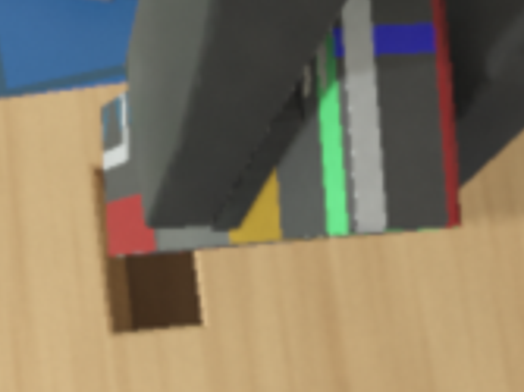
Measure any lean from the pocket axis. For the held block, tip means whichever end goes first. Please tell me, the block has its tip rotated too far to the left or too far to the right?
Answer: Too far to the left.
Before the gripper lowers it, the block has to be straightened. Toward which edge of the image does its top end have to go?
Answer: Left
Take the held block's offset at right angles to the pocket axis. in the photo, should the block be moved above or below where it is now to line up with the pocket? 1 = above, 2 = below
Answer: 2
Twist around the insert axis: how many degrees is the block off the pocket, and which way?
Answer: 2.5°, clockwise
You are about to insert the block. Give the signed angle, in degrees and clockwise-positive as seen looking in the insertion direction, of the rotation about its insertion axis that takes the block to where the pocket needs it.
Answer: -2.5°
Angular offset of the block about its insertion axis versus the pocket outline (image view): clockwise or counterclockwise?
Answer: clockwise
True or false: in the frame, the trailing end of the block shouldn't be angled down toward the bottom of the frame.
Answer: True
